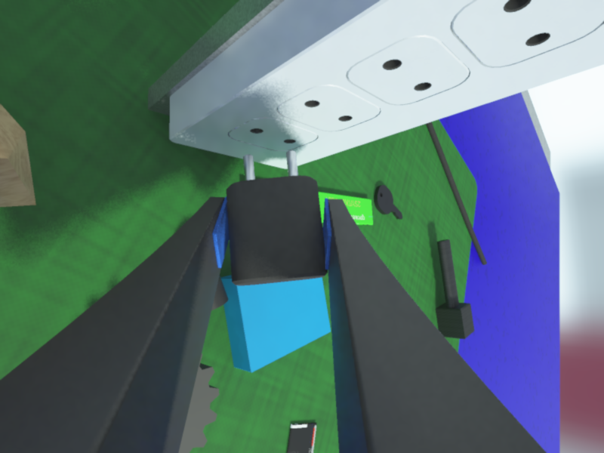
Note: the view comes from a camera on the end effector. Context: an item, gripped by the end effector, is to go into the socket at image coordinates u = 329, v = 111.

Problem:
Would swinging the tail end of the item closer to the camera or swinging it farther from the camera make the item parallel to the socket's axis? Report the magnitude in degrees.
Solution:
4.3° farther
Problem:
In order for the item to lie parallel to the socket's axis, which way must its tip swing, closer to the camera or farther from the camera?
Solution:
Closer
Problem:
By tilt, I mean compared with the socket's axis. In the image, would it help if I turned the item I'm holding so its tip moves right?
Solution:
Yes
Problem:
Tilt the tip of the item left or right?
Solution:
Right
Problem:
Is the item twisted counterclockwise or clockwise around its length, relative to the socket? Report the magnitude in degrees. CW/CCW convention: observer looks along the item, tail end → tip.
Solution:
44.2° counterclockwise
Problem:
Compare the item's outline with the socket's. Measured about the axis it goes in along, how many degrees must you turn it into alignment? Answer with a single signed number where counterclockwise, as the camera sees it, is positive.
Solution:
-44.2 degrees
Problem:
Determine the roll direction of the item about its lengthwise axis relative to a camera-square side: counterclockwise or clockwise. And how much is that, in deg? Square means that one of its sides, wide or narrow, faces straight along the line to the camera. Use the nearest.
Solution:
3.0° counterclockwise
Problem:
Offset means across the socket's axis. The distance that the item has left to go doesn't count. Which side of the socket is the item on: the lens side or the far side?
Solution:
the far side
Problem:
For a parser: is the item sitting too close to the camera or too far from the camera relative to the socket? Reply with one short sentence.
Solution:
It is too far from the camera.
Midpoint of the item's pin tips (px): [269, 153]
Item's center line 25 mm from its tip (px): [274, 208]
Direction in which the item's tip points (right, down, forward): [-0.10, -0.98, 0.19]
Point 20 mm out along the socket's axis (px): [331, 163]
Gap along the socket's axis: 0.0076 m
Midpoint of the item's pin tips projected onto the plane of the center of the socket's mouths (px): [269, 137]
